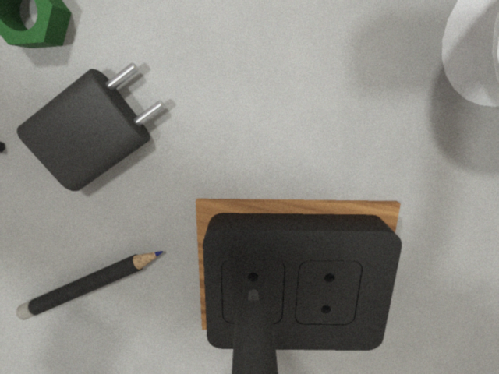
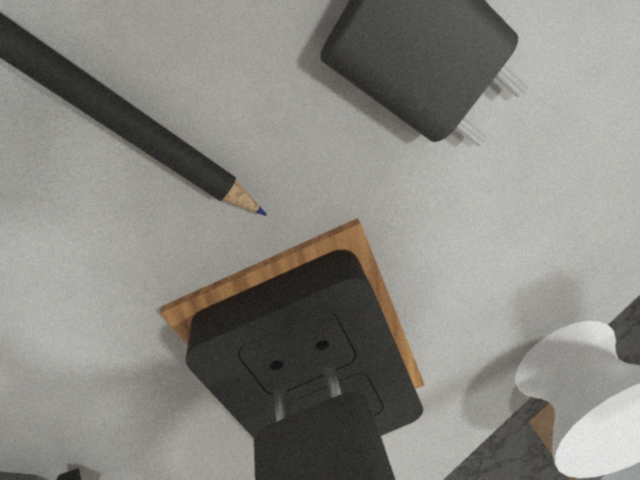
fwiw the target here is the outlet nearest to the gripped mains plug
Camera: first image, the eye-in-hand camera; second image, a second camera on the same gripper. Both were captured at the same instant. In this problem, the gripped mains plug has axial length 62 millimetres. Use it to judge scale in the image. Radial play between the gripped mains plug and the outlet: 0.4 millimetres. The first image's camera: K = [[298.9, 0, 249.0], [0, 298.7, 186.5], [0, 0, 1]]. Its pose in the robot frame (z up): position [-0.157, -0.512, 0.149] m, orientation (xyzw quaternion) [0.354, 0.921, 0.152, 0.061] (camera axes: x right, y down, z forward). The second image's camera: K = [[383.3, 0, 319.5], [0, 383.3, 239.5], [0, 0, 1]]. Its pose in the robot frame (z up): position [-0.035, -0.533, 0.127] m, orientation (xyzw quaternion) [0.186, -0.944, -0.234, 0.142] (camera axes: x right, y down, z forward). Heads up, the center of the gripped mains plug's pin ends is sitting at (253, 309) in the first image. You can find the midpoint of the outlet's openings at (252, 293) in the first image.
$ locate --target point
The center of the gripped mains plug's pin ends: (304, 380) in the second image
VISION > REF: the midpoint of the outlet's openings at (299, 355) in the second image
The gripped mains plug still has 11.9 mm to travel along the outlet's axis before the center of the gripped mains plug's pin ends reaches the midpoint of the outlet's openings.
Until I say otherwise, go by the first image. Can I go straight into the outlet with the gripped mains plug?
Yes. It's lined up and straight, so guide it straight in.
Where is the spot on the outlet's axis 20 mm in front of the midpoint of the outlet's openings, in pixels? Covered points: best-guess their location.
(253, 323)
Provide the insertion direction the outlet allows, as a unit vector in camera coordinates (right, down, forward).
[0.00, -0.32, 0.95]
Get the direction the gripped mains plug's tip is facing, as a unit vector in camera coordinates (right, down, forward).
[0.00, -0.32, 0.95]
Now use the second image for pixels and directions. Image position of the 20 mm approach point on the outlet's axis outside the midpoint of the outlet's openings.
(307, 400)
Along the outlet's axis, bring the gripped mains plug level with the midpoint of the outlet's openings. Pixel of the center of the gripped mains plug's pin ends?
(299, 355)
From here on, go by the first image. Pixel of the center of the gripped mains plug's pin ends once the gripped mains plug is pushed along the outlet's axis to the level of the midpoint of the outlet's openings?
(252, 292)
